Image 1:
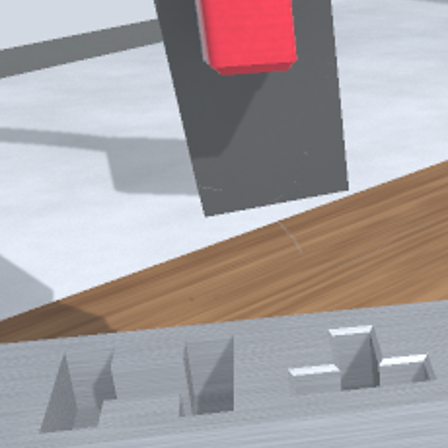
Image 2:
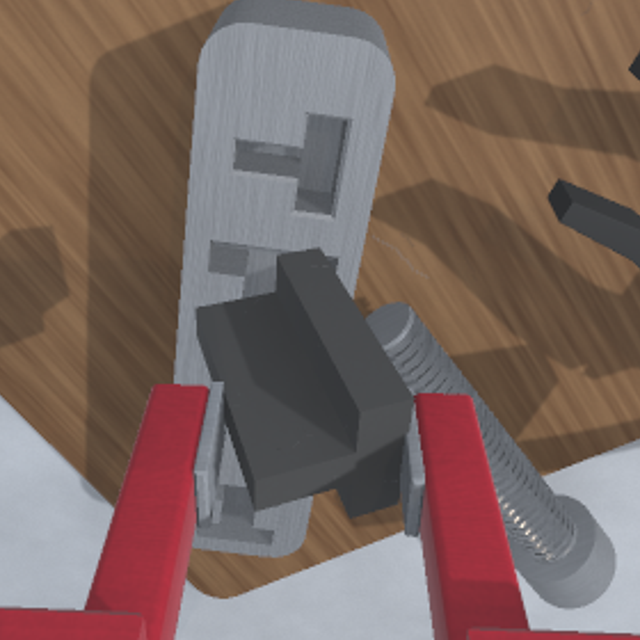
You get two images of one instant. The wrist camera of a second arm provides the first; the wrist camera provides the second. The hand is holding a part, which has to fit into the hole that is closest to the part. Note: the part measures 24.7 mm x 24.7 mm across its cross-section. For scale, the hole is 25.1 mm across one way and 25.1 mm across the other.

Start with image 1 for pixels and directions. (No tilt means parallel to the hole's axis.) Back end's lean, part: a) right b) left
b
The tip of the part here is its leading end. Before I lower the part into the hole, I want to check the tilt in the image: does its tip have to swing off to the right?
No
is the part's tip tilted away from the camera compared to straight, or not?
yes
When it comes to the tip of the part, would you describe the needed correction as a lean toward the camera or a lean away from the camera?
Toward
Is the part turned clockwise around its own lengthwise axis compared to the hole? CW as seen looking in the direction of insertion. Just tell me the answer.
no
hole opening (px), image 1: [357, 356]
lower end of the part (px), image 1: [264, 160]
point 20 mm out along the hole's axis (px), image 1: [349, 261]
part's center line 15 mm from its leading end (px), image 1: [252, 88]
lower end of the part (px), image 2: [258, 309]
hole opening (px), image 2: [286, 164]
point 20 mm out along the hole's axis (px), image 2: [282, 203]
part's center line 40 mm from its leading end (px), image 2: [332, 474]
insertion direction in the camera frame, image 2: [0.04, -0.44, 0.90]
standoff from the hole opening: 40 mm
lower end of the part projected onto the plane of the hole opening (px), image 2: [271, 212]
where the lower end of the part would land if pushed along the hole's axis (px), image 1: [286, 359]
